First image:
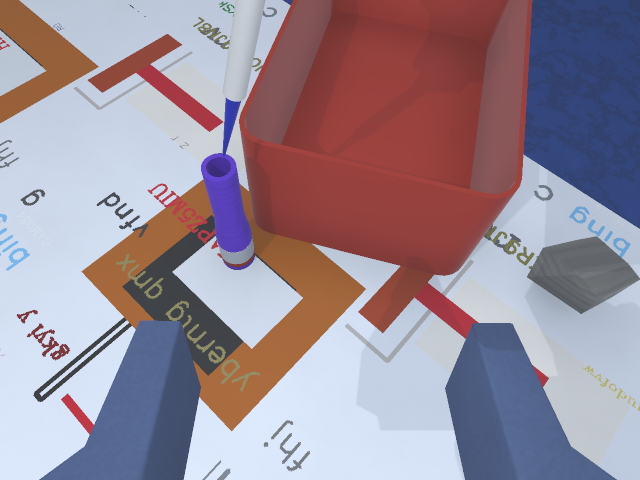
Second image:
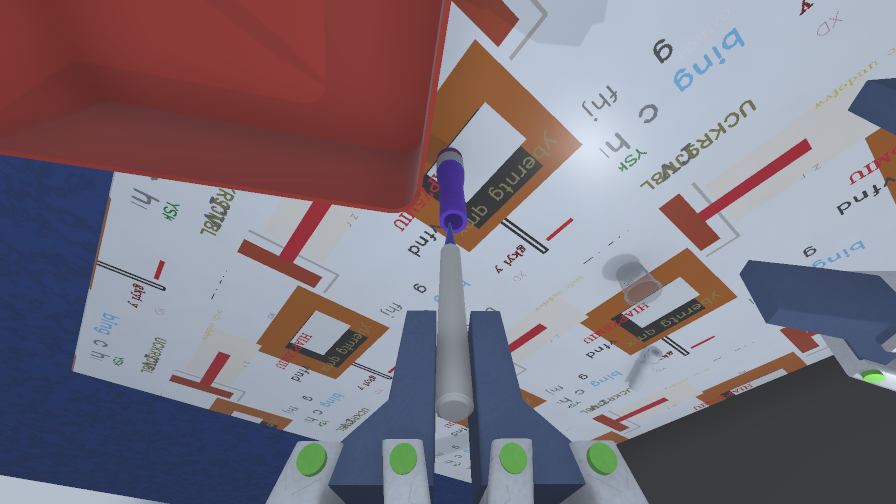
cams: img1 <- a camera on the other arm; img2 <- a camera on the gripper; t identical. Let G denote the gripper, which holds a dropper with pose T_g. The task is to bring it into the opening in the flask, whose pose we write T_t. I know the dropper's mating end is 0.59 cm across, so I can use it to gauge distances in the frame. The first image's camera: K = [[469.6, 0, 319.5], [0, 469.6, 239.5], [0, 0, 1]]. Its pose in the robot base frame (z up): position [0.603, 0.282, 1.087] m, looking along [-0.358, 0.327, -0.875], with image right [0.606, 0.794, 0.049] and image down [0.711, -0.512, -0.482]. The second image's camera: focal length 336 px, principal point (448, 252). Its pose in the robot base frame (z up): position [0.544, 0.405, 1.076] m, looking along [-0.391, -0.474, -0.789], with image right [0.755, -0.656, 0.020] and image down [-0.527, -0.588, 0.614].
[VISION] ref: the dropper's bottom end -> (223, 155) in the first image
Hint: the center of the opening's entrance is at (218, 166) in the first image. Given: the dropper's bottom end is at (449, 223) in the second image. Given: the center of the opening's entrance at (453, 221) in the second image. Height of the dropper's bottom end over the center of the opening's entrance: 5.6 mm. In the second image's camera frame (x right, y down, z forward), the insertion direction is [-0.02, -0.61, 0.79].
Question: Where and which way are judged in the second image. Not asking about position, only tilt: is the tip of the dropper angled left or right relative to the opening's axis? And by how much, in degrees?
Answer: 0°
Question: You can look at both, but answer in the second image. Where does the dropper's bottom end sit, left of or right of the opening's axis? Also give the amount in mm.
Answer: left, 1.9 mm
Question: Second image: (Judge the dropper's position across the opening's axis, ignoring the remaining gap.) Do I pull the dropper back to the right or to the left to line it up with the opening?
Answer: right
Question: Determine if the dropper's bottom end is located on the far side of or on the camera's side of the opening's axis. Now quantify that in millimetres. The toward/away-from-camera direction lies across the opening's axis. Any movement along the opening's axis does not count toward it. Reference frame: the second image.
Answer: camera's side, 2.7 mm
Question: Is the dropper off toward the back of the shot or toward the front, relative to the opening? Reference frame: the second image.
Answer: Toward the front
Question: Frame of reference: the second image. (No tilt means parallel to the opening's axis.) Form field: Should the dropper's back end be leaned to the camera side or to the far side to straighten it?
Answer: The back end should be leaned 13° to the far side.
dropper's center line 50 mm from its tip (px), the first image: (240, 59)
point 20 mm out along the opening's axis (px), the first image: (211, 134)
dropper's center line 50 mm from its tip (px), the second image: (450, 269)
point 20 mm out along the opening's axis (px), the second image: (454, 244)
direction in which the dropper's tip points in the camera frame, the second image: [0.00, -0.42, 0.91]
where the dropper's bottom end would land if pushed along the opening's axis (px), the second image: (449, 217)
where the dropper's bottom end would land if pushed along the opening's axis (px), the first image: (225, 163)
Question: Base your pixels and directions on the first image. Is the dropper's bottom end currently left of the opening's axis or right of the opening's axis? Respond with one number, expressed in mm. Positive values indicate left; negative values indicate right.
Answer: -3.1
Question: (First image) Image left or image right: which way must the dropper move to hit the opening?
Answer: Image left
